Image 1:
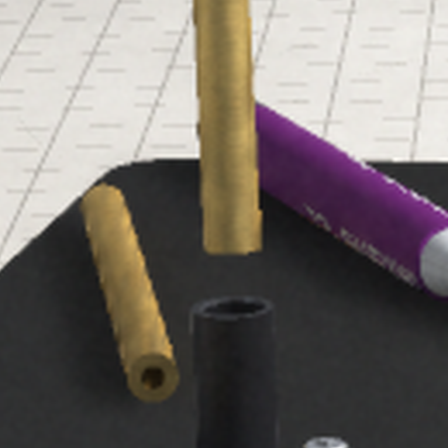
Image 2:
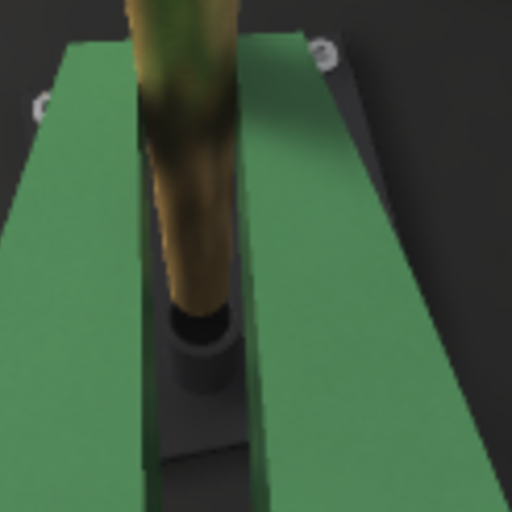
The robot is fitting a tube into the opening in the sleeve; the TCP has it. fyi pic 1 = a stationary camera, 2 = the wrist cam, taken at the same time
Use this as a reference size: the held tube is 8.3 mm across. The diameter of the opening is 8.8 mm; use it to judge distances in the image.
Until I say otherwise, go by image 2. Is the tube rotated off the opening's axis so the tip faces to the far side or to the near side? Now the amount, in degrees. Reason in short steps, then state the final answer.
Tip at (199, 286)
50 mm back along its center line: (192, 173)
If it were straight, that would be at (193, 150)
The difference has a component of 22.8 px to the near side
At about 9.02 px/mm, that's 22.8 / 9.02 = 2.5 mm
Its back end leans asin(2.5 / 50) = 3° that way, so its tip points to the far side
So: Far side, 3 degrees
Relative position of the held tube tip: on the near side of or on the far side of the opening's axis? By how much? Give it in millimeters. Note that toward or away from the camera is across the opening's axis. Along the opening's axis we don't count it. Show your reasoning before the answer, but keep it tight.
Image 2: tip at (199, 286), opening at (201, 315)
Image 1: tip at (232, 248), opening at (232, 307)
Let g be the gap along the axis, d the offset away from image 2's camera, and s the offset to the right in image 2
s ≈ -0.1 mm
In image 2 it looks 4.0 mm out along the axis: 0.26 g + 0.97 d = 4.0
In image 1 it looks 8.6 mm out along the axis: 0.97 g - 0.26 d - 0.04 s = 8.6
Solving: g = 9.3 mm, d = 1.6 mm
So: Far side, 1.6 mm
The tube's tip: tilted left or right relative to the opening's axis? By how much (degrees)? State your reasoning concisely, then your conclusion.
Tip at (199, 286)
50 mm back along its center line: (192, 173)
If it were straight, that would be at (193, 150)
The difference has a component of 1.7 px left
At about 9.72 px/mm, that's 1.7 / 9.72 = 0.2 mm
Its back end leans asin(0.2 / 50) = 0° that way
So: 0 degrees
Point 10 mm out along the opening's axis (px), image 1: (229, 241)
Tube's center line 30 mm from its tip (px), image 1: (223, 44)
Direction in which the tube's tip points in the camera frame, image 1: [0.05, 0.99, 0.16]
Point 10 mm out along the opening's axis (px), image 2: (200, 297)
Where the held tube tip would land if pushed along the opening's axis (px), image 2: (200, 304)
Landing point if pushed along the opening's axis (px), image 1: (235, 310)
